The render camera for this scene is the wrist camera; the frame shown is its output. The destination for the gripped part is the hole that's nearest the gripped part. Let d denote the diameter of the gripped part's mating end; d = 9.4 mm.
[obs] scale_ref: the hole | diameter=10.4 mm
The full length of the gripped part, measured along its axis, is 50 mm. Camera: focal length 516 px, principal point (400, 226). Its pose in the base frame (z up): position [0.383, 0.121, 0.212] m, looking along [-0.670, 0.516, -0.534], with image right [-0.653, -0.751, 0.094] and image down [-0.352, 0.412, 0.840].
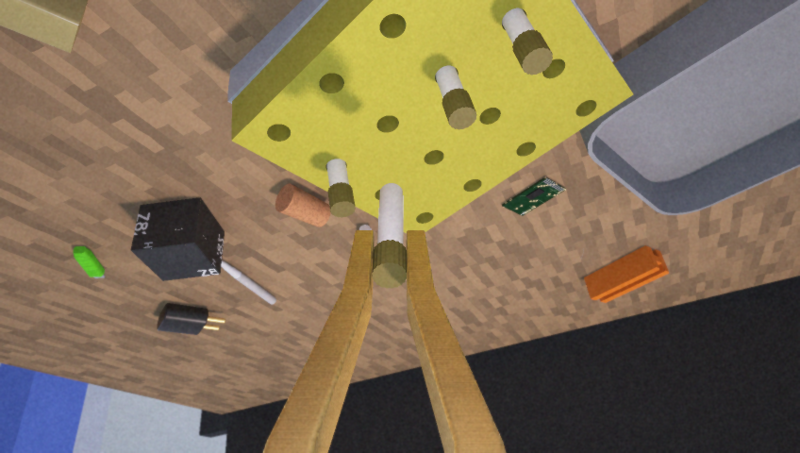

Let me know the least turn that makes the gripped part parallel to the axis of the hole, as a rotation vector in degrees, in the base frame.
[-3, -18, -2]
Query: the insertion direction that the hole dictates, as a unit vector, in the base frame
[0.00, 0.11, -0.99]
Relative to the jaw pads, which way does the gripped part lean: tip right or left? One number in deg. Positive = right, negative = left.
0
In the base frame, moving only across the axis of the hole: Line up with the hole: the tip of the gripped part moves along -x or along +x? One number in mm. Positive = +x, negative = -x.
-6.6
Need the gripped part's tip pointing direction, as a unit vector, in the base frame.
[-0.31, 0.15, -0.94]
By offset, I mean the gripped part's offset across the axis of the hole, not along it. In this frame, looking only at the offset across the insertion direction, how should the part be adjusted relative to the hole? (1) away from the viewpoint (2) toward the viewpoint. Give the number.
1
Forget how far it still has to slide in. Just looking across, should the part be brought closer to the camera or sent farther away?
farther away
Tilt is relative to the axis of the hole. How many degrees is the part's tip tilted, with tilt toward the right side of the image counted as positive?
8°
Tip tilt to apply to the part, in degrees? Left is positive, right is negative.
+8°
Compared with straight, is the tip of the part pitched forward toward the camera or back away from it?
The tip is pitched back away from the camera.
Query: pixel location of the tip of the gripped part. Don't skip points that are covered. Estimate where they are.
(391, 191)
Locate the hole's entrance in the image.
(387, 124)
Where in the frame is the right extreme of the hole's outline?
(398, 121)
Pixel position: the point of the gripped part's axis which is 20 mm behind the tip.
(390, 221)
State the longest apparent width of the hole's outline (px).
22
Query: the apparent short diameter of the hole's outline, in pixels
17
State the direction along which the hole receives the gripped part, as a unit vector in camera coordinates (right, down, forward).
[-0.18, -0.79, 0.59]
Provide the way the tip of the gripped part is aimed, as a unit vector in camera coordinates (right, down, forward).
[0.00, -0.61, 0.79]
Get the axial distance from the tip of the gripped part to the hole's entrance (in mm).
44.0
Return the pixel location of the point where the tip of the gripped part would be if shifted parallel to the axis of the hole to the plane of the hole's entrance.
(375, 119)
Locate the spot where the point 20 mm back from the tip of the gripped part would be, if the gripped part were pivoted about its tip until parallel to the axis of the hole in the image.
(400, 230)
